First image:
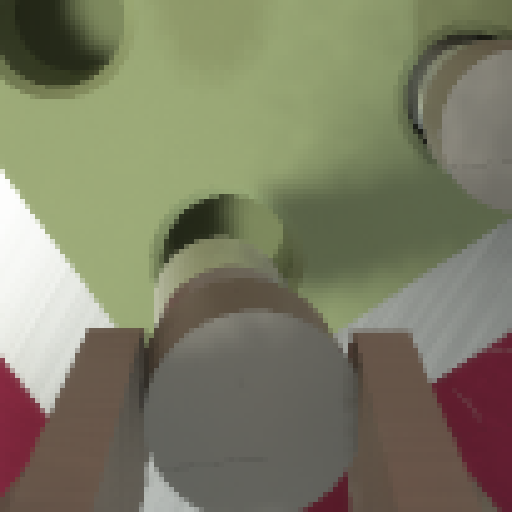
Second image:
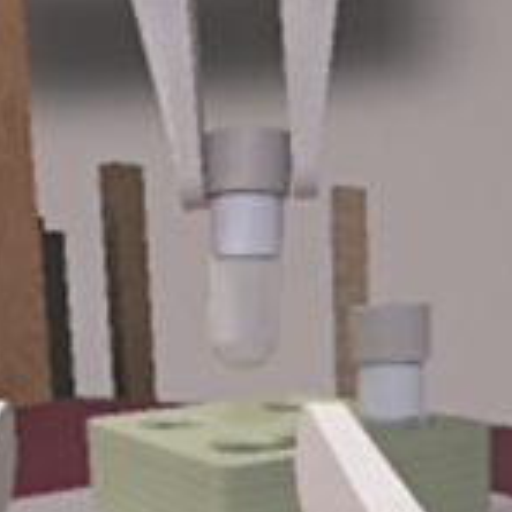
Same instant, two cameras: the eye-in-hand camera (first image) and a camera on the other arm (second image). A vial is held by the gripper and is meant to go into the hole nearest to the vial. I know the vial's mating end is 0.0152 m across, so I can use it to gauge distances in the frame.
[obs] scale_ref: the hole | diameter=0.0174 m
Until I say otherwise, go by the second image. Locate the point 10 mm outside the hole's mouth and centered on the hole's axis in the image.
(252, 398)

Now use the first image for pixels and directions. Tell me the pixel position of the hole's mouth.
(227, 261)

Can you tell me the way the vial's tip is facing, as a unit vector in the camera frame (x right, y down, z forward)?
[-0.10, -0.24, 0.96]

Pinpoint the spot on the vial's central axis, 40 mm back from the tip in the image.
(244, 384)

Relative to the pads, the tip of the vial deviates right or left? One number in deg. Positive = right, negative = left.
-5

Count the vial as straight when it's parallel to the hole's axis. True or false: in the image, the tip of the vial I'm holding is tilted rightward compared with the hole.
False

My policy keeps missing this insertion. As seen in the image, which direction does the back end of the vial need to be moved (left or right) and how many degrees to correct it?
Left, 3 degrees

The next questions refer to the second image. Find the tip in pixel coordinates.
(243, 369)

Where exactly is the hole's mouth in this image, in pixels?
(254, 443)

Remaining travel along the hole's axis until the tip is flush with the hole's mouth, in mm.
16.4 mm

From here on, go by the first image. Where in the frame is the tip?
(216, 289)

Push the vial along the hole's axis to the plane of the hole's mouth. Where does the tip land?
(215, 255)

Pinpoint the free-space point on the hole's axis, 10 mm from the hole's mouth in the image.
(228, 281)

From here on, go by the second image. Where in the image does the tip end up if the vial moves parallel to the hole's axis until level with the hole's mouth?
(247, 442)

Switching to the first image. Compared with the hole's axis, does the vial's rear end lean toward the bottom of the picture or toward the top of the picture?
up

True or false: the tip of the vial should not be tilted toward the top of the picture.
False

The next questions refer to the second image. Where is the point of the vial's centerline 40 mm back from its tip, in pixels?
(248, 183)

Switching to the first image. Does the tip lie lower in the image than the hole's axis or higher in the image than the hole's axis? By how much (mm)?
higher, 0.8 mm
